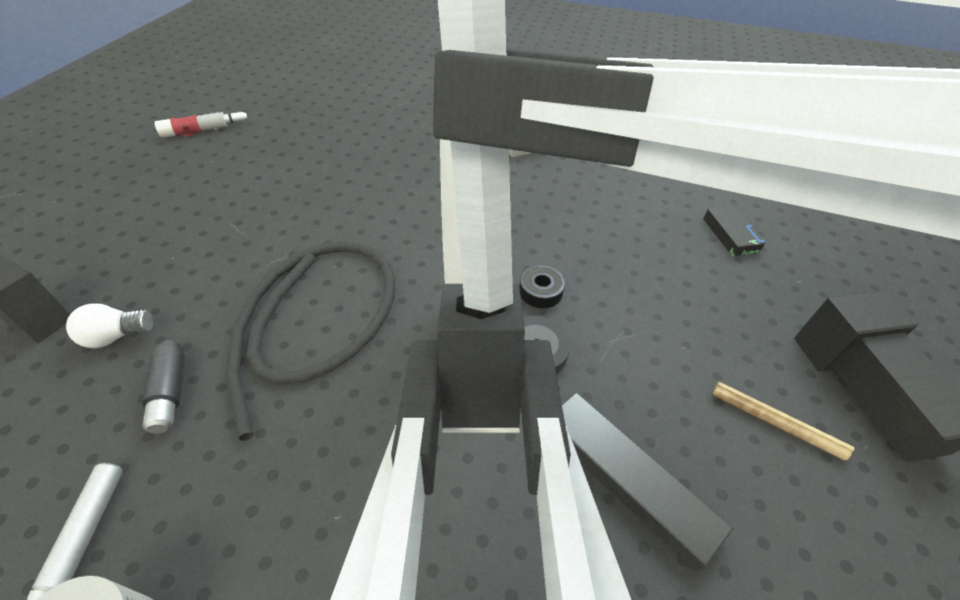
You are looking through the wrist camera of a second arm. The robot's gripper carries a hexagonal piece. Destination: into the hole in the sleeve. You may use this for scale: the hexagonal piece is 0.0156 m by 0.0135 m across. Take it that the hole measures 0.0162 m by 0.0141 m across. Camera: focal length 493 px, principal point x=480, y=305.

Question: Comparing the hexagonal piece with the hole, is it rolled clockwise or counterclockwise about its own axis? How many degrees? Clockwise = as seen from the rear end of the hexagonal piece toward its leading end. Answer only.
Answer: Counterclockwise, 2°
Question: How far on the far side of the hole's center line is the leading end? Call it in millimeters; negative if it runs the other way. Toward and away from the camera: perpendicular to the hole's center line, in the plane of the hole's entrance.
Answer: 1
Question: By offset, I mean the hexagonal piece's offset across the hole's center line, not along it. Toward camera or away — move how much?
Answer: 1 mm toward the camera.
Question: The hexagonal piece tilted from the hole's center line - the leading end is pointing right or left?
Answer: Right
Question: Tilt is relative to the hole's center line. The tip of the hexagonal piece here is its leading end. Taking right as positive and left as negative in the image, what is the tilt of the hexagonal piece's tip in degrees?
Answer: 3°
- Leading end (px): x=488, y=297
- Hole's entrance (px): x=480, y=304
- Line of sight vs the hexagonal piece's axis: 59°
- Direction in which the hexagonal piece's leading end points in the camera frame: [0.06, 0.85, 0.53]
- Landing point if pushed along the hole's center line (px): x=488, y=301
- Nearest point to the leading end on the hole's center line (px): x=480, y=300
